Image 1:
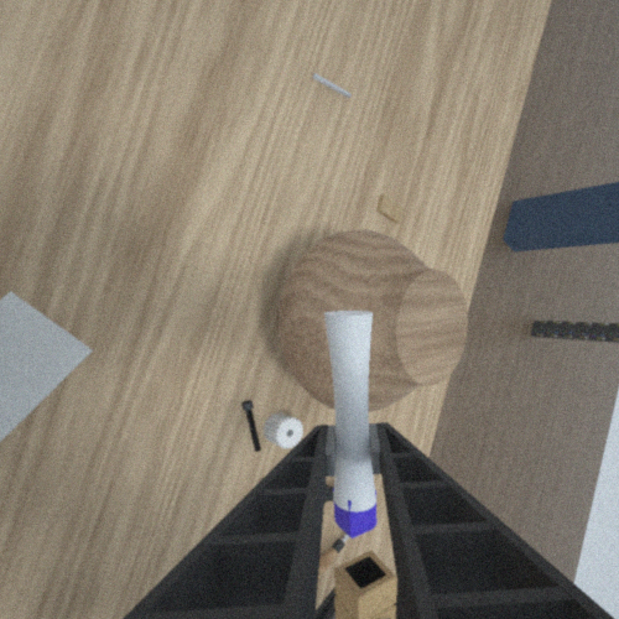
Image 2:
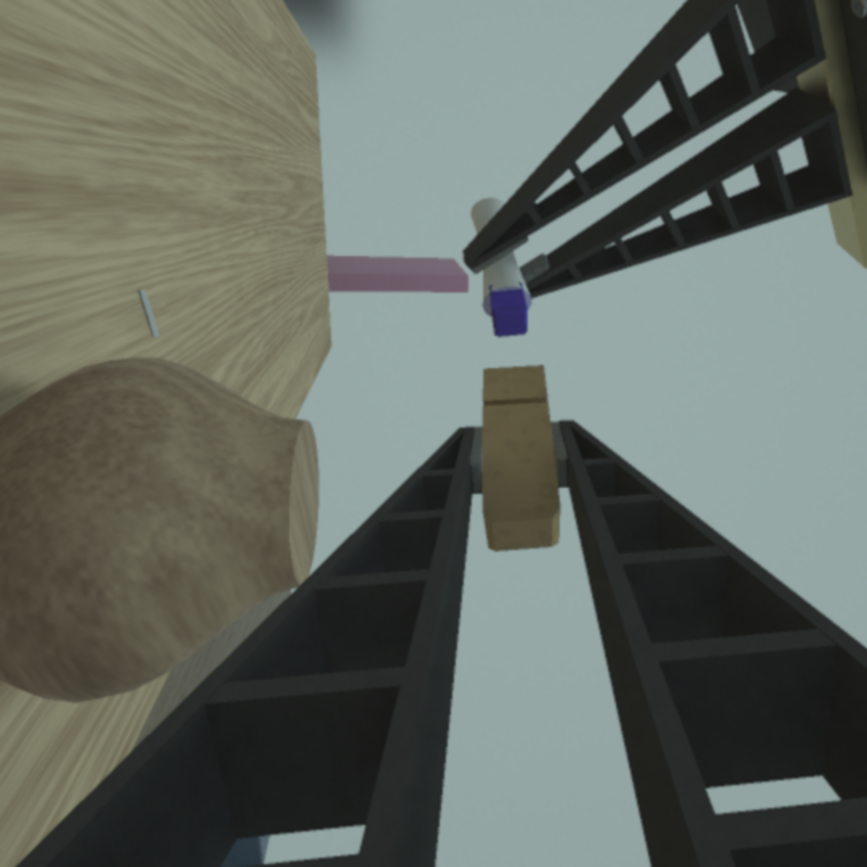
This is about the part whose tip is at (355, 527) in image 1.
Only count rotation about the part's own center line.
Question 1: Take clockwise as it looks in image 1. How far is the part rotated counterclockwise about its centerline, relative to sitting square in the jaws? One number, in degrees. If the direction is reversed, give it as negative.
32
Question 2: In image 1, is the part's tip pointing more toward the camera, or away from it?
Away
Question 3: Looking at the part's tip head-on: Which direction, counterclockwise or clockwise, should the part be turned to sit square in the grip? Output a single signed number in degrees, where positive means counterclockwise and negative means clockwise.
32
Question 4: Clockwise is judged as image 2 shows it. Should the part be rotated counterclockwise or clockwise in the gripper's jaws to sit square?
Counterclockwise
